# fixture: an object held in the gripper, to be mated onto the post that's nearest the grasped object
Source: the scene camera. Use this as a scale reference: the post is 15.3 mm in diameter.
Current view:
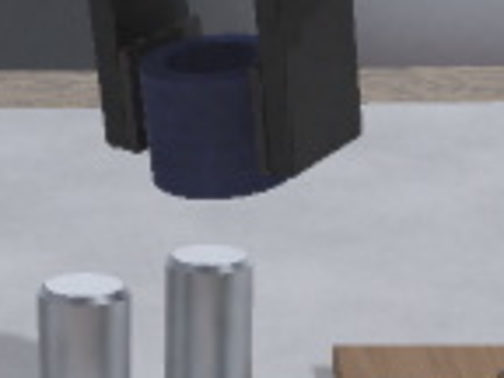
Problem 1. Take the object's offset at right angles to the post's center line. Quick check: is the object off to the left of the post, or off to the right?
It's off to the right.
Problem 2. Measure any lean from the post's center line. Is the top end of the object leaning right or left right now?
Left
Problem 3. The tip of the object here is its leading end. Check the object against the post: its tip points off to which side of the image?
Right
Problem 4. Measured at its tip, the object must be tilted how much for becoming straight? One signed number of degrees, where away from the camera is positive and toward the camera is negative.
-7.3°
